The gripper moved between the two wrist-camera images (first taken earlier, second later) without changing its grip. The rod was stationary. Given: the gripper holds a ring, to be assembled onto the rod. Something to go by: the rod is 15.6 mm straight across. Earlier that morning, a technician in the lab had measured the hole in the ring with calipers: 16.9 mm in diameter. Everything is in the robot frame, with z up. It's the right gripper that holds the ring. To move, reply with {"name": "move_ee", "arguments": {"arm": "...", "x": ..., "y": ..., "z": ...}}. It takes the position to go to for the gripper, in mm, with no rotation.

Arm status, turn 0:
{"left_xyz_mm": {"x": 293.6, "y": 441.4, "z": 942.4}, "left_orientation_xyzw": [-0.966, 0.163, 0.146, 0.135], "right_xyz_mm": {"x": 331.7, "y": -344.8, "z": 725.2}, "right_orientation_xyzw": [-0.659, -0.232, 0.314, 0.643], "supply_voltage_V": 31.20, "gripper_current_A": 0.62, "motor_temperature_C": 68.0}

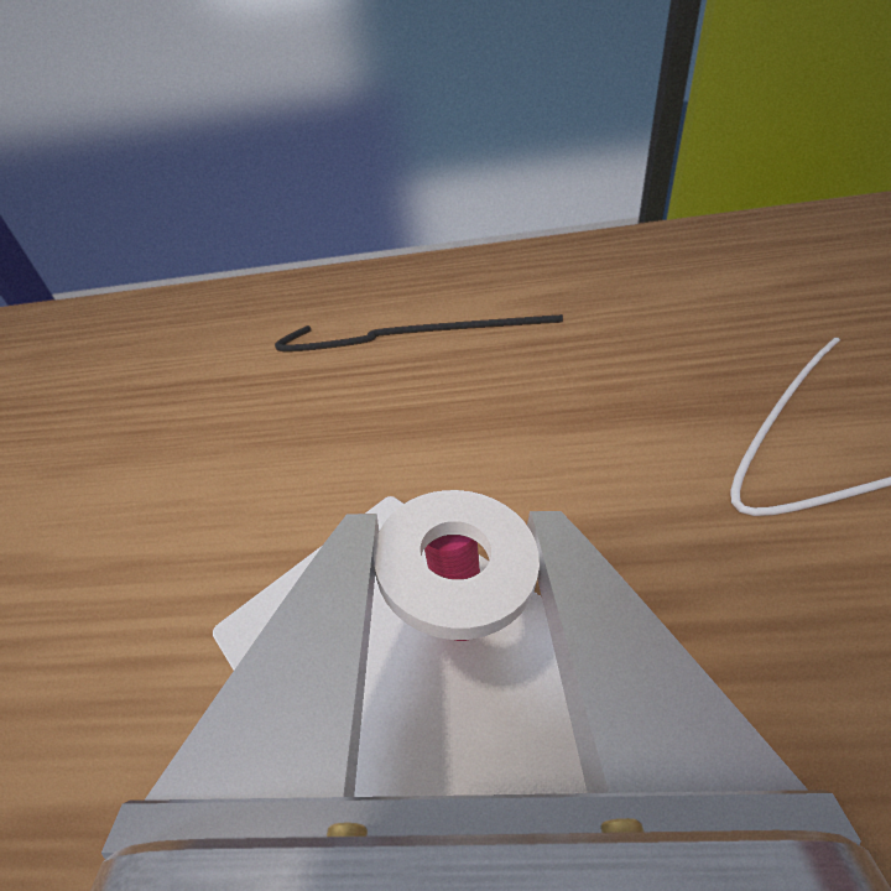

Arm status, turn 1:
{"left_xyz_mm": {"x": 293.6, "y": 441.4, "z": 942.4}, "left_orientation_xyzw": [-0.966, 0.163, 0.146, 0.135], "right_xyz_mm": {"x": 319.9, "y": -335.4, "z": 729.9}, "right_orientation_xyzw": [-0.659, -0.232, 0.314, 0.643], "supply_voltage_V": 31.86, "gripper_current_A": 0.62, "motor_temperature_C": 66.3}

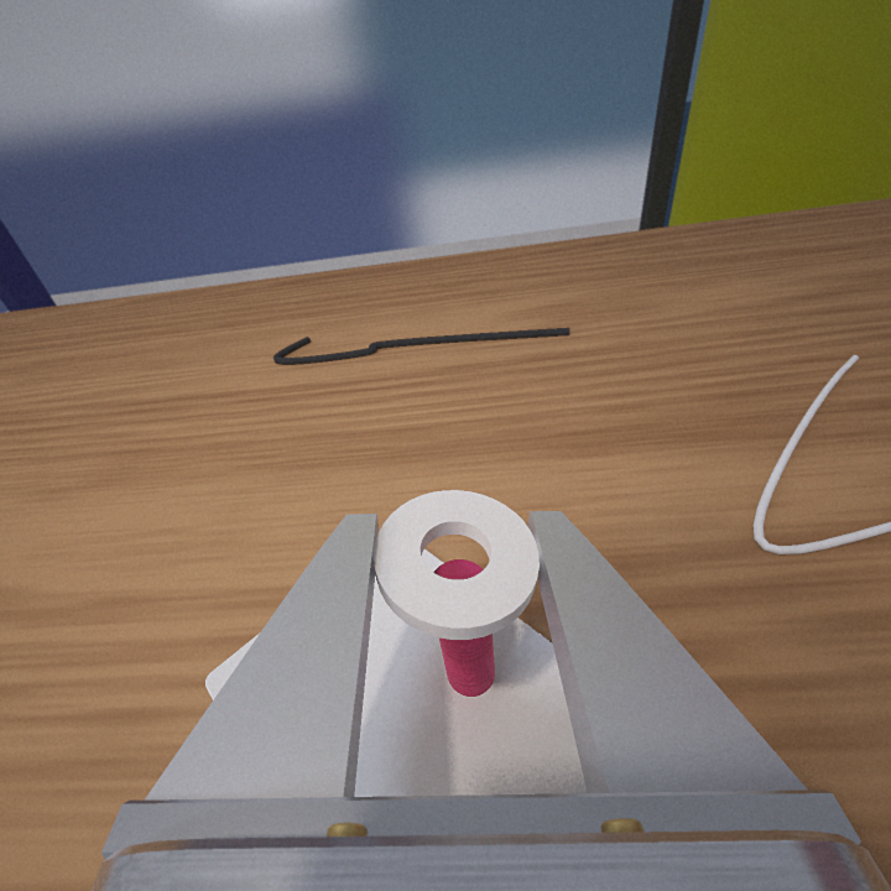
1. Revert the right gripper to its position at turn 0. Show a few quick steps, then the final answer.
Now at {"x": 319.9, "y": -335.4, "z": 729.9}
Move by {"x": 11.8, "y": -9.4, "z": -4.7}
x: 319.9 + 11.8 = 331.7
y: -335.4 - 9.4 = -344.8
z: 729.9 - 4.7 = 725.2
=> {"name": "move_ee", "arguments": {"arm": "right", "x": 331.7, "y": -344.8, "z": 725.2}}

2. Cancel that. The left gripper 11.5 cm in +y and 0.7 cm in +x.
{"name": "move_ee", "arguments": {"arm": "left", "x": 300.6, "y": 556.4, "z": 942.4}}
